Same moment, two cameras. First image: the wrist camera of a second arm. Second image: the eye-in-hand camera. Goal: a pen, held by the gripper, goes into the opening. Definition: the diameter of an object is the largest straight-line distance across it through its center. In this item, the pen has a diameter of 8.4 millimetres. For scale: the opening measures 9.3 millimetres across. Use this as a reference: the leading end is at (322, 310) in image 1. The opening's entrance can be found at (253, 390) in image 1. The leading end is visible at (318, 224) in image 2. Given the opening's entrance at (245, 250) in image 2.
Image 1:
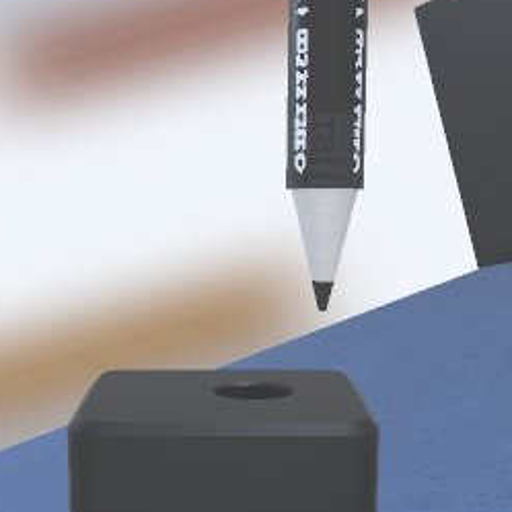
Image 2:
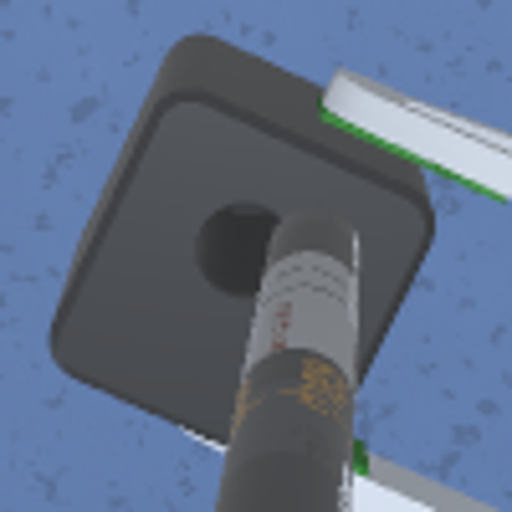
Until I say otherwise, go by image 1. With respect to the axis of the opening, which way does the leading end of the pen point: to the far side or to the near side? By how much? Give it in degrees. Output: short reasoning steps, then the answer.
If it were straight, the pen would be seen about 82° from end-on
It's seen about 85° from end-on
Its back end leans 85 - 82 = 3° to the far side, so its leading end points to the near side
Final answer: near side, 3 degrees

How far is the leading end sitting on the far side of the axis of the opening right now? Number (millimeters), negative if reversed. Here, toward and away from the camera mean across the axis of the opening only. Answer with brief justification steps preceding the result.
Image 1: leading end at (322, 310), opening at (253, 390)
Image 2: leading end at (318, 224), opening at (245, 250)
Let g be the gap along the axis, d the offset away from image 1's camera, and s the offset to the right in image 1
s ≈ 7.6 mm
In image 1 it looks 8.8 mm out along the axis: 0.98 g + 0.2 d - 0.01 s = 8.8
In image 2 it looks 6.9 mm across the axis (right is positive): -0.9 d + 0.44 s = 6.9
Solving: g = 9.9 mm, d = -4.0 mm
Final answer: -4.0

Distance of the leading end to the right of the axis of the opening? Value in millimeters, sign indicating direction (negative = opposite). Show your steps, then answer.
Leading end at (322, 310), opening at (253, 390)
Gap along the axis ≈ 9.9 mm
Pushed straight in, it lands at (320, 398)
Its miss has a component of 67.1 px right
Scale that way ≈ 8.82 px/mm
Offset = 67.1 / 8.82 = 7.6 mm
Final answer: 7.6

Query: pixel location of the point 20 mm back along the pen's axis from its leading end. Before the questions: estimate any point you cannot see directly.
(325, 124)

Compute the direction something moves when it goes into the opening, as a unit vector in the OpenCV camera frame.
[0.00, 0.98, 0.19]

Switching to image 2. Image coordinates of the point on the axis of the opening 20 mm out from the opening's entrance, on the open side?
(243, 296)

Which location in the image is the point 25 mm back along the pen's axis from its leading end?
(311, 276)

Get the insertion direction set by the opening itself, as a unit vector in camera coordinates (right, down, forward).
[0.01, -0.22, 0.98]

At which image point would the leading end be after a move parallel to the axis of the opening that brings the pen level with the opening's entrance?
(316, 204)

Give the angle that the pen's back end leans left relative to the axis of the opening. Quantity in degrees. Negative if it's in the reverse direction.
2
